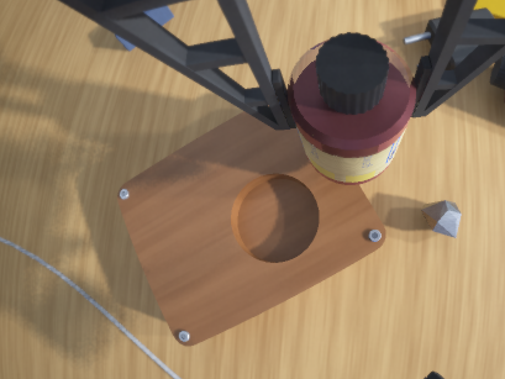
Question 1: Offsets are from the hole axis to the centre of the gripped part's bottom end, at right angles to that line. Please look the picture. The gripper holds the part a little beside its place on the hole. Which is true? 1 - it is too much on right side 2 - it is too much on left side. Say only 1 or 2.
1
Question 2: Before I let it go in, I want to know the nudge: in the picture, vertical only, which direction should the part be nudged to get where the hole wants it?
Down
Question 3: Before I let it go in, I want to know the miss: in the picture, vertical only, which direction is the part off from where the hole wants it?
Up
